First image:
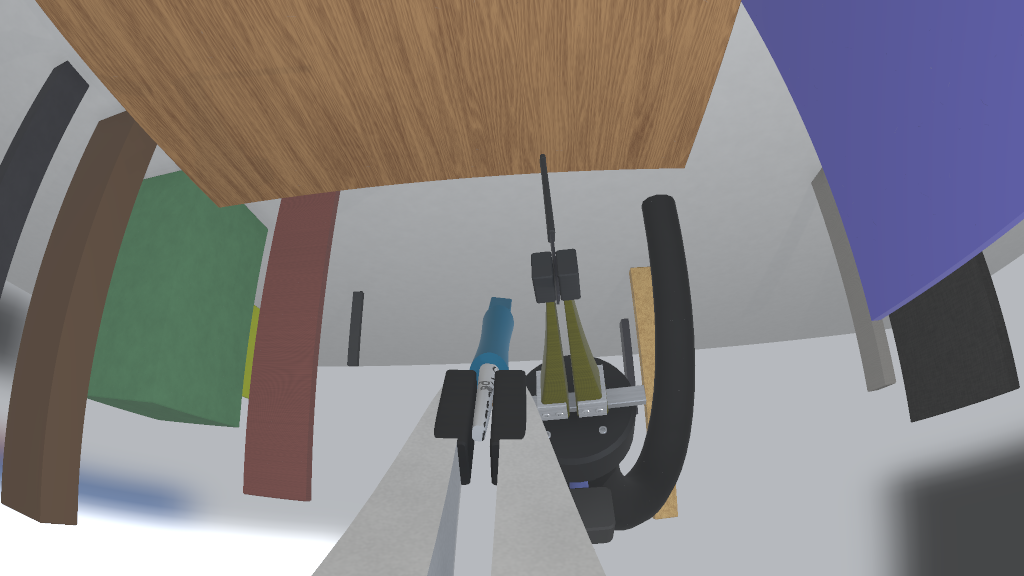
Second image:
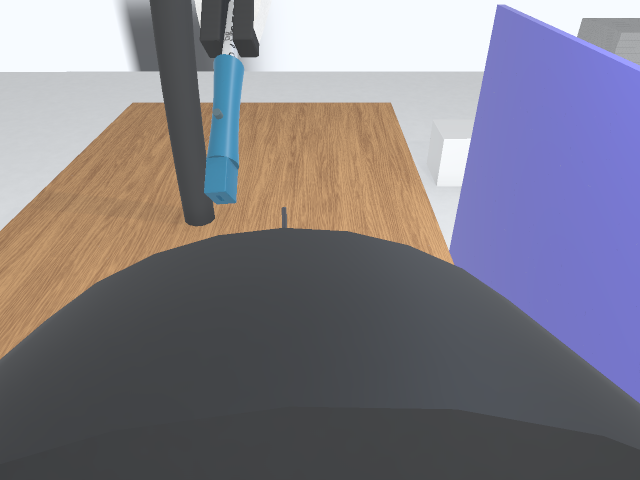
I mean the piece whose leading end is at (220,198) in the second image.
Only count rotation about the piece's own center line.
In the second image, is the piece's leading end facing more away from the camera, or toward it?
toward
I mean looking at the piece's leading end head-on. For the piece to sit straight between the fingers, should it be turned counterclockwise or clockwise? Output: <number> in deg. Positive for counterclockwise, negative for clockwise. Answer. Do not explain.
-6
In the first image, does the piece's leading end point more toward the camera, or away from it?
away
